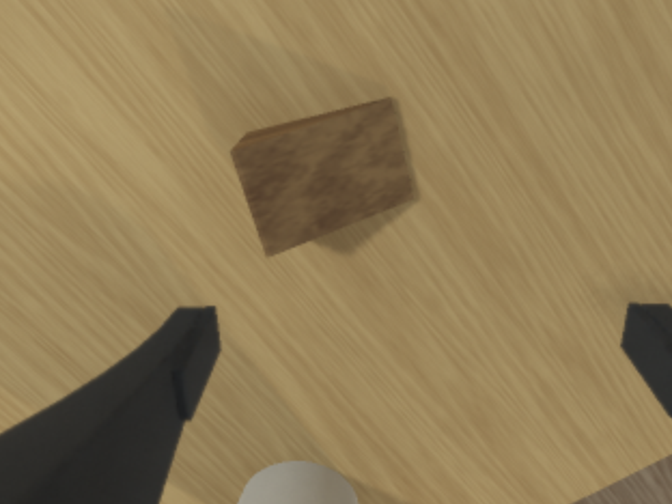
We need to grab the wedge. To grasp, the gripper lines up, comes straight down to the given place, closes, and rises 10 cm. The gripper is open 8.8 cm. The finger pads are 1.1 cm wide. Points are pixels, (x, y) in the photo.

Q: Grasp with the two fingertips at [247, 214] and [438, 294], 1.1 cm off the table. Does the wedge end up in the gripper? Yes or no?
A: No
